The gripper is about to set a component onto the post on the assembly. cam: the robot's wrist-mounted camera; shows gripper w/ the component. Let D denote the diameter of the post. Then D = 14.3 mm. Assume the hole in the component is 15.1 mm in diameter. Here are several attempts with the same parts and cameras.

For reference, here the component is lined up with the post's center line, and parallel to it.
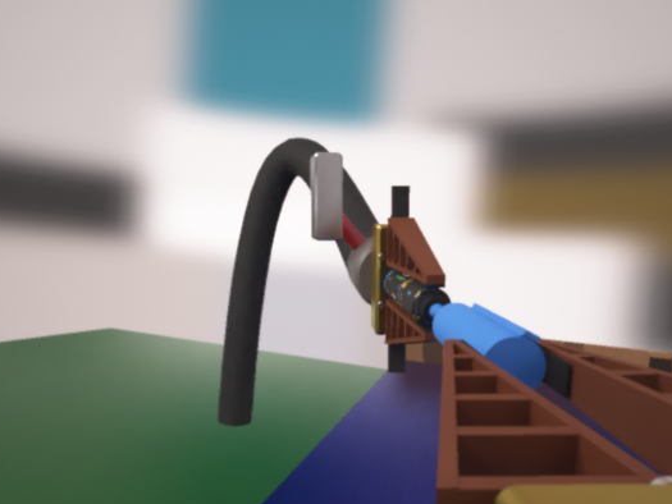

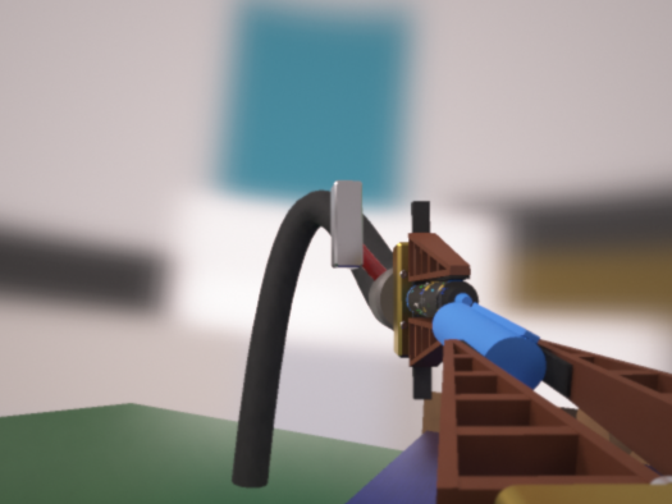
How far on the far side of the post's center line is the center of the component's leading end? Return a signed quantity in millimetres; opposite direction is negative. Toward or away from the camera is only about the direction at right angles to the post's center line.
-5

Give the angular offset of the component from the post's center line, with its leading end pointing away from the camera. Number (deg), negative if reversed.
-4

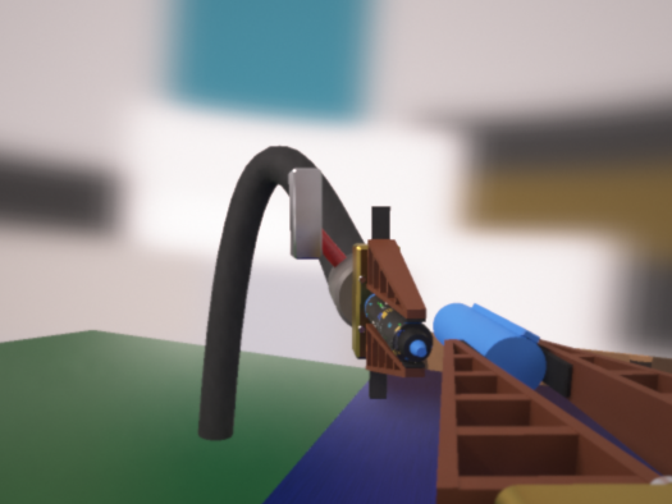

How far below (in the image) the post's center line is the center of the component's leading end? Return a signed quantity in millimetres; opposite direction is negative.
-14

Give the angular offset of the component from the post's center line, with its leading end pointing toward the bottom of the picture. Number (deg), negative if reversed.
0

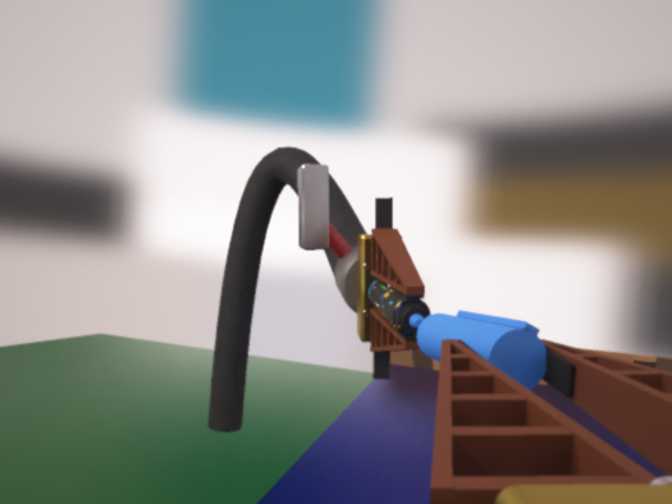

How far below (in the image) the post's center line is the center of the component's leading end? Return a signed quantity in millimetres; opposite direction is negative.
-2

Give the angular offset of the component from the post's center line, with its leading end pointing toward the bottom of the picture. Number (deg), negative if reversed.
6
